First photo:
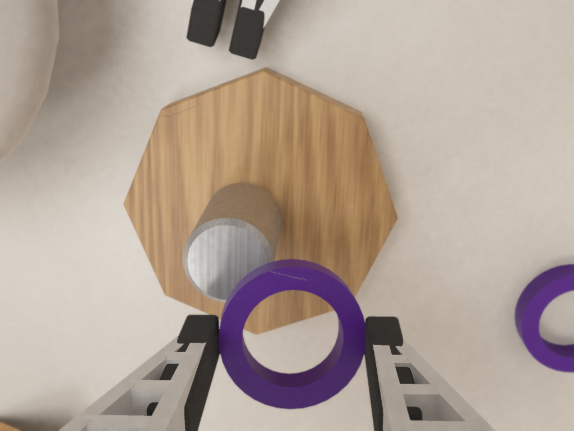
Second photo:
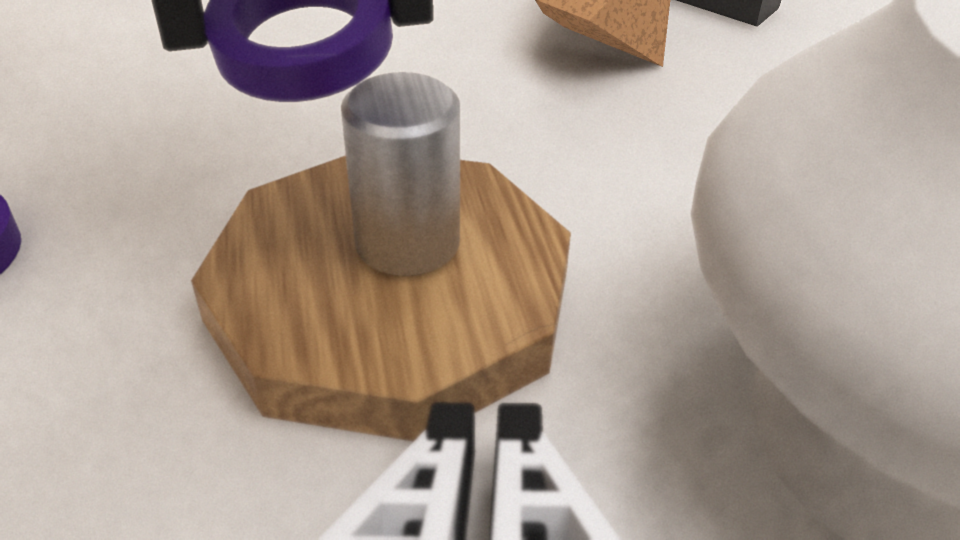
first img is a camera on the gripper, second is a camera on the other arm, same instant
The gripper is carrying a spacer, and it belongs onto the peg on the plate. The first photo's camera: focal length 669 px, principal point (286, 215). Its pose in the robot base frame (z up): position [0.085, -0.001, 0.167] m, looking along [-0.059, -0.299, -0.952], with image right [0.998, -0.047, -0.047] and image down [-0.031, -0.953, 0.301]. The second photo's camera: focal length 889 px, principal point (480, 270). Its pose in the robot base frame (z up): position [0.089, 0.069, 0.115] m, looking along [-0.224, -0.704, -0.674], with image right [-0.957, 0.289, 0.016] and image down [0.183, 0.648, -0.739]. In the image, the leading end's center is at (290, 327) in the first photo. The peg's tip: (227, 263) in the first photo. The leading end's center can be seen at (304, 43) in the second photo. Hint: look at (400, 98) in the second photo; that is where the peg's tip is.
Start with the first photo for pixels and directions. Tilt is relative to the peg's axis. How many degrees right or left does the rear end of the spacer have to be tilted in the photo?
4° left.
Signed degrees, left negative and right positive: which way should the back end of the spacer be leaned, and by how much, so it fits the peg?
-4°
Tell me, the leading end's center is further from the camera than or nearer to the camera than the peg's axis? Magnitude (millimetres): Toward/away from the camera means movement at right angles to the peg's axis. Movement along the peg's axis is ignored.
further, 9 mm
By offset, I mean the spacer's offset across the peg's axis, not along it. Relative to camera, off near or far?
Far
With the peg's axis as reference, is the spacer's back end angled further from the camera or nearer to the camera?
nearer
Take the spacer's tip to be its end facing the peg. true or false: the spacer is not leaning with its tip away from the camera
false
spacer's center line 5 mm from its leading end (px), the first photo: (292, 335)
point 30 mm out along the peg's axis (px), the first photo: (202, 332)
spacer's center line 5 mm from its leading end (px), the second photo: (298, 17)
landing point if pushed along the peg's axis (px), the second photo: (308, 70)
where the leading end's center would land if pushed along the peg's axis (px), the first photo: (291, 316)
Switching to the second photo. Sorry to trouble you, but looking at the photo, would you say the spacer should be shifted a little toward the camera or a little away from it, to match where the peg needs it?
toward
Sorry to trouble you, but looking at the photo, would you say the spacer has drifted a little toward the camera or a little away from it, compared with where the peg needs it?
away
